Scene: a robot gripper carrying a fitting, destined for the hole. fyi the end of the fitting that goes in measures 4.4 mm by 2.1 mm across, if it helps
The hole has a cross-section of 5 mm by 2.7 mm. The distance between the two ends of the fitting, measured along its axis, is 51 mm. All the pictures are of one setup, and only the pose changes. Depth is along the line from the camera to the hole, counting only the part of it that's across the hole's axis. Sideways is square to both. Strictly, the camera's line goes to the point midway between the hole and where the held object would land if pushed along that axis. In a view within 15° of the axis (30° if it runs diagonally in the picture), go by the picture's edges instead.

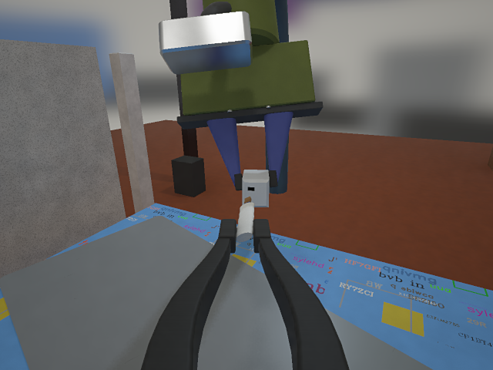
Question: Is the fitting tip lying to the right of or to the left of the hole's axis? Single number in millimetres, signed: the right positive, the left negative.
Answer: -1.5
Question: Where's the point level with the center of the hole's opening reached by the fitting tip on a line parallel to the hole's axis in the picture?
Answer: (249, 189)
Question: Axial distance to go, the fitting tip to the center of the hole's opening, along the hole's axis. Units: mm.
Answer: Can't tell exactly at this size: about 15 to 39 mm. A closer look would help.

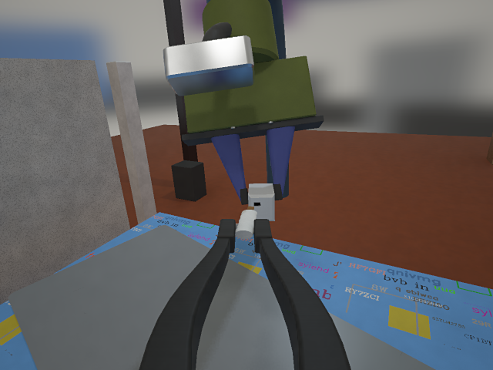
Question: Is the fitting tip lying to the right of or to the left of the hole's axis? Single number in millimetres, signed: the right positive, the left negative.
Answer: -4.6
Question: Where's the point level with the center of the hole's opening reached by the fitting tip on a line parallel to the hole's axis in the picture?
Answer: (251, 196)
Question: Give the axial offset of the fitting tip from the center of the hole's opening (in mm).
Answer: 24.2

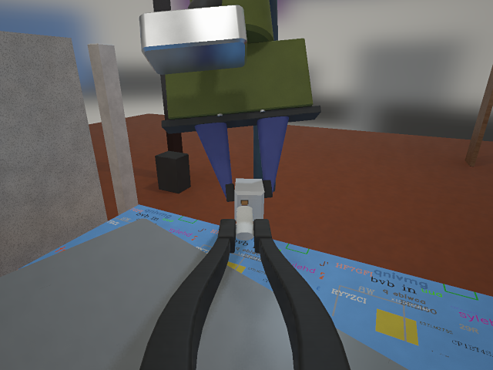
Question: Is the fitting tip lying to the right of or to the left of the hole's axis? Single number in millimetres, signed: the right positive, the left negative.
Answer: 0.0
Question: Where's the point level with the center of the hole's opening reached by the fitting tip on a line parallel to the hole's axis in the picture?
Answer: (244, 202)
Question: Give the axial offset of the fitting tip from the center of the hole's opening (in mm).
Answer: 0.2

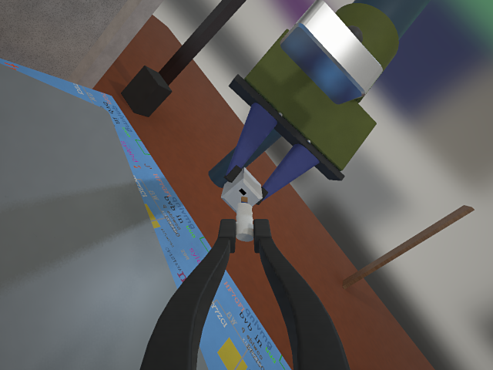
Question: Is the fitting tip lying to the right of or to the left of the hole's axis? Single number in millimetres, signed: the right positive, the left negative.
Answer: 1.4
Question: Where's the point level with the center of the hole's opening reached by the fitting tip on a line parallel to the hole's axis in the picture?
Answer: (244, 193)
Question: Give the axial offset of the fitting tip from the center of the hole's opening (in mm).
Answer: 9.9

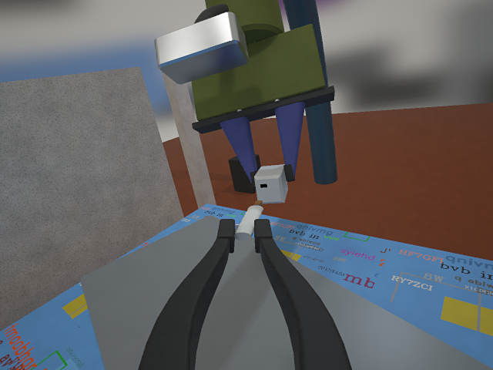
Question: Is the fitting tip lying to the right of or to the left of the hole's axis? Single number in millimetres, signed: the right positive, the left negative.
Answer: 2.4
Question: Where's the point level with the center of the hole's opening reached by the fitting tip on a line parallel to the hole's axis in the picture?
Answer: (264, 190)
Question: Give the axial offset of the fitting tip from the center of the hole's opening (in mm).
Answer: 23.4

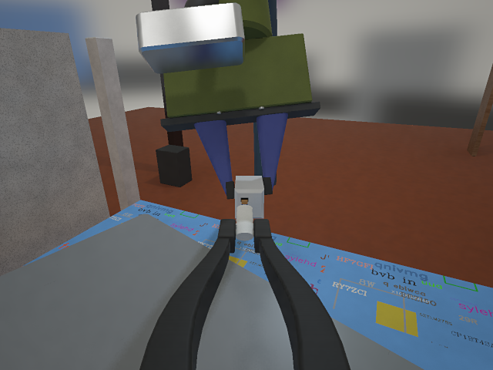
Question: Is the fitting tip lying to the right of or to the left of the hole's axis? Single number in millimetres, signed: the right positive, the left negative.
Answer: 0.0
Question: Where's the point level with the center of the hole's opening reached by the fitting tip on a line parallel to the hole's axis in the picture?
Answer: (244, 199)
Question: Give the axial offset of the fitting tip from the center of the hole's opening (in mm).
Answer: 1.8

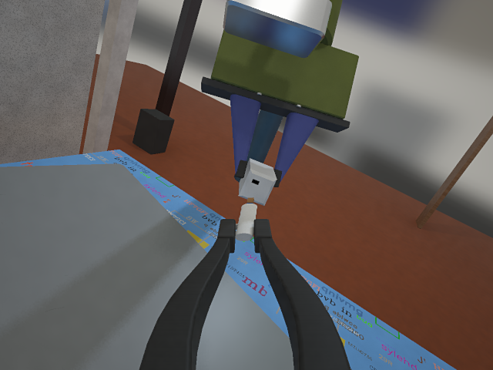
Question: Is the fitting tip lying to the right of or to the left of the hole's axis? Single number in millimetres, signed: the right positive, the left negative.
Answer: -4.3
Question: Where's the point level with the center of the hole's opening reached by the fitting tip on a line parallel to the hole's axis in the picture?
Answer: (250, 193)
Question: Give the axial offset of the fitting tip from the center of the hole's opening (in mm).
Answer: 11.1
